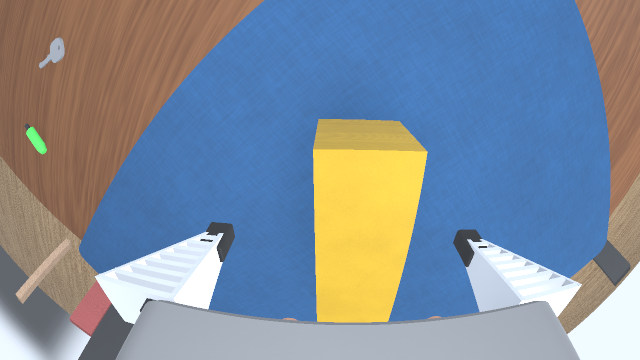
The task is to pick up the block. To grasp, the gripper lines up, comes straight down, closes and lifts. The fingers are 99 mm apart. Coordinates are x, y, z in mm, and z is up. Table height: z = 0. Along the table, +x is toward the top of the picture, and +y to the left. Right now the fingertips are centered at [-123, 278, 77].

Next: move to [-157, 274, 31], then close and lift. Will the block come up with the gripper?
Yes

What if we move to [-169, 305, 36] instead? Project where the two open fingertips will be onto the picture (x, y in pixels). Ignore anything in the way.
[227, 245] and [375, 253]

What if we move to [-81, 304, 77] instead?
[163, 142] and [419, 148]

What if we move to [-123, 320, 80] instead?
[155, 228] and [366, 244]

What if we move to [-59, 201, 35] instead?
[404, 73] and [549, 100]

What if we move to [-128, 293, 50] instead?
[225, 206] and [409, 214]

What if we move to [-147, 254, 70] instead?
[292, 263] and [474, 261]

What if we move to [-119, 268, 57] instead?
[265, 202] and [459, 207]
